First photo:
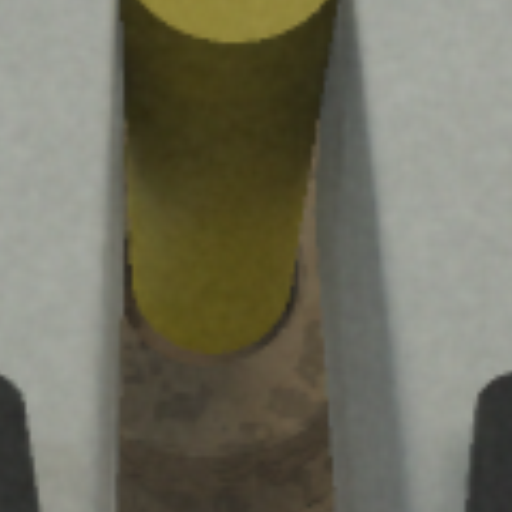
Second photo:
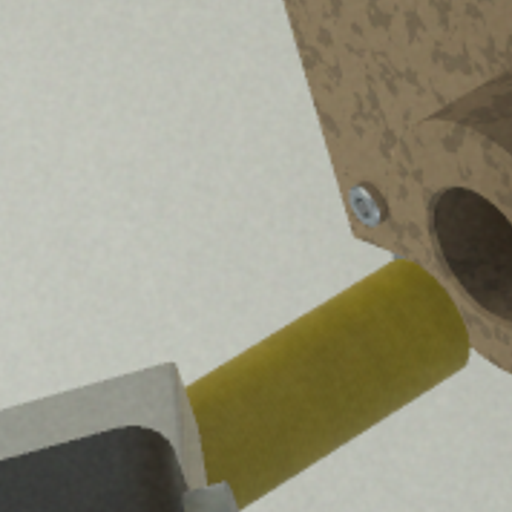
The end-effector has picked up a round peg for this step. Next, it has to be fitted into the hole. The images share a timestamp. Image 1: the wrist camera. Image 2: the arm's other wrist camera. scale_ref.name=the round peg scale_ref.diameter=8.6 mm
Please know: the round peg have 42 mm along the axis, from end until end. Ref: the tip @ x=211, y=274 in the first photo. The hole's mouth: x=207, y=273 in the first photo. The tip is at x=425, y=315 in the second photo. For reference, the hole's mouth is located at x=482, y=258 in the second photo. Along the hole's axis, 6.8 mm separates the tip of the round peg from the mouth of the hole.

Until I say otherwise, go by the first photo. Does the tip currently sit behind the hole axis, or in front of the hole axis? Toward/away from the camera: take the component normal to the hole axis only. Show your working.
The first photo: tip at x=211, y=274, hole at x=207, y=273
The second photo: tip at x=425, y=315, hole at x=482, y=258
Let g be the gap along the axis, d the offset away from the first photo's camera, and s the offset to the right in the first photo
s ≈ 0.2 mm
In the first photo it looks -0.1 mm out along the axis: 0.3 g + 0.95 d = -0.1
In the second photo it looks 5.0 mm out along the axis: 0.87 g + 0.37 d - 0.32 s = 5.0
Solving: g = 6.8 mm, d = -2.2 mm
So: In front
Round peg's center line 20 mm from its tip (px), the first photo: x=219, y=142
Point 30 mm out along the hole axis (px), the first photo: x=214, y=71
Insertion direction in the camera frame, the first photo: [-0.01, 0.46, 0.89]
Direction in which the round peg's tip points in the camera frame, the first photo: [-0.02, 0.46, 0.89]
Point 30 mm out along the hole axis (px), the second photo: x=121, y=484
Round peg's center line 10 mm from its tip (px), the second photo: x=305, y=390
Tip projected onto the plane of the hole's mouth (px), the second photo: x=503, y=266
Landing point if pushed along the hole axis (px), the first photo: x=210, y=311
